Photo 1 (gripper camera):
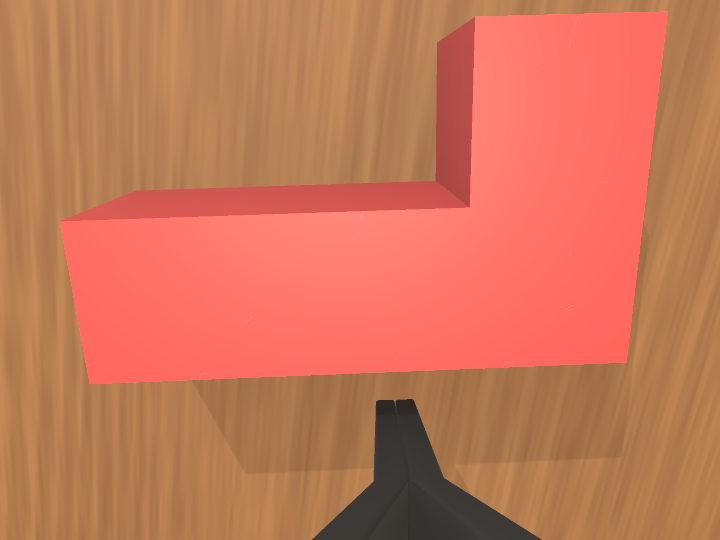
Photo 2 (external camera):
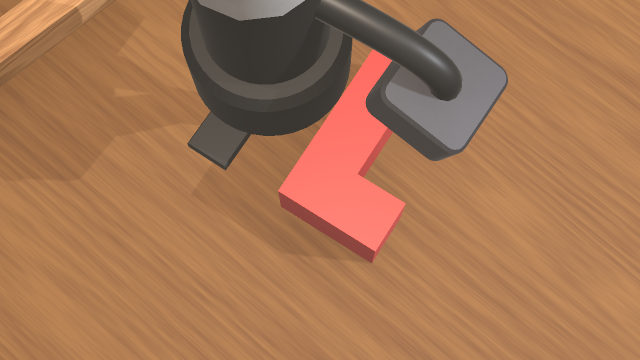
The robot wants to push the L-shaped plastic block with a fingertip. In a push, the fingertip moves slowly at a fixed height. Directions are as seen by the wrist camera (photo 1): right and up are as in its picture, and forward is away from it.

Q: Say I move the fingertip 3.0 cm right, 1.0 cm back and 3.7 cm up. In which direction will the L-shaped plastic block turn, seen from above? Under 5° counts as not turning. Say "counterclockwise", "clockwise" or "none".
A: counterclockwise
